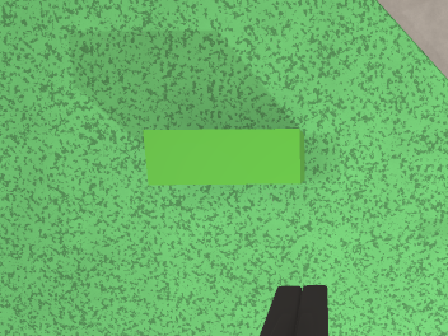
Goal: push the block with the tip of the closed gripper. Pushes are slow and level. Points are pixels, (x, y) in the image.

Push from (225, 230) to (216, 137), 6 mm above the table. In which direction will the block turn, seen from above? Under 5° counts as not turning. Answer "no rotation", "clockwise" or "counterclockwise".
clockwise
